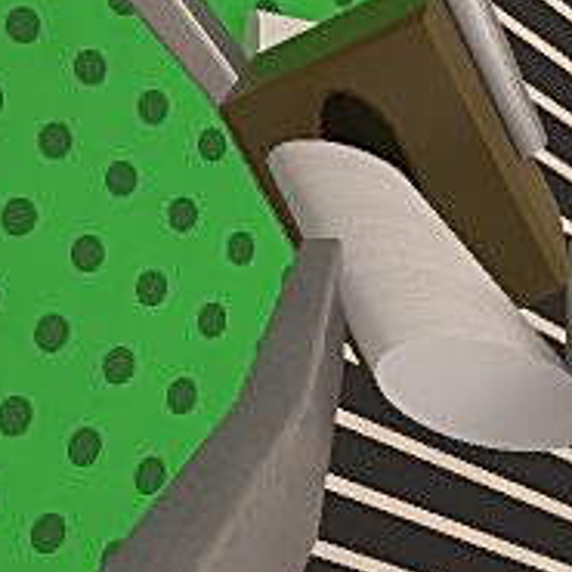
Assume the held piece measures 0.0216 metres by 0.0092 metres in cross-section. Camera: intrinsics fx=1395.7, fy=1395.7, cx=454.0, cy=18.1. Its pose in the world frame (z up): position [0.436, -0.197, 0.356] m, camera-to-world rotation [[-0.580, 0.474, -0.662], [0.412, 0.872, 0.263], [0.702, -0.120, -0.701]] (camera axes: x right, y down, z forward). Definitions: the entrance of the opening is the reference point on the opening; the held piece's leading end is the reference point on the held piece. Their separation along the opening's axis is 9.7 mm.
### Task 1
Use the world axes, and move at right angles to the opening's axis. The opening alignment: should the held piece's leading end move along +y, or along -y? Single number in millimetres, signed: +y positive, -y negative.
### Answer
2.0
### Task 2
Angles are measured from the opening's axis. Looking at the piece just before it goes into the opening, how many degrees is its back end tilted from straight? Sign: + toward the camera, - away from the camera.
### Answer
+7°
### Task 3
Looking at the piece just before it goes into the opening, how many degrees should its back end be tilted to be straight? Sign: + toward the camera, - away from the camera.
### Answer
-7°
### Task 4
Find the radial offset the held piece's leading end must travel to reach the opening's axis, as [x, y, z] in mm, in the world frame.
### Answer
[-1.2, 2.0, 1.7]
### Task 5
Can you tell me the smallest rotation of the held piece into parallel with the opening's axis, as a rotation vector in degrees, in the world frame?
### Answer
[4, 15, -2]
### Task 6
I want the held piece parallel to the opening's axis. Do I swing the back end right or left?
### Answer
Left
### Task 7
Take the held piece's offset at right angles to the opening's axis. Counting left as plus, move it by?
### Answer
-2.9 mm
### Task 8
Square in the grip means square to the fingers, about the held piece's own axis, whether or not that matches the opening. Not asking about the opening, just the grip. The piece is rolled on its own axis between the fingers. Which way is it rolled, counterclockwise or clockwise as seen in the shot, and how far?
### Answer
Clockwise, 21°
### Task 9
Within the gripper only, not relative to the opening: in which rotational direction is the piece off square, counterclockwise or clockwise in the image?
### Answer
Clockwise
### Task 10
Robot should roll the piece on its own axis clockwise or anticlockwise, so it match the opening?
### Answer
clockwise
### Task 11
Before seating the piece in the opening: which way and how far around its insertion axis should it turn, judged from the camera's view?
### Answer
clockwise 42°
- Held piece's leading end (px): (342, 179)
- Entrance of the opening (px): (367, 164)
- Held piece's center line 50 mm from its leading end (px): (429, 306)
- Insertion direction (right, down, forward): [0.02, -0.20, 0.98]
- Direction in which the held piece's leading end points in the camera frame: [-0.26, -0.15, 0.96]
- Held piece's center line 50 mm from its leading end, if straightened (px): (295, 330)
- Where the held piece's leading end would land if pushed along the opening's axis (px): (348, 158)
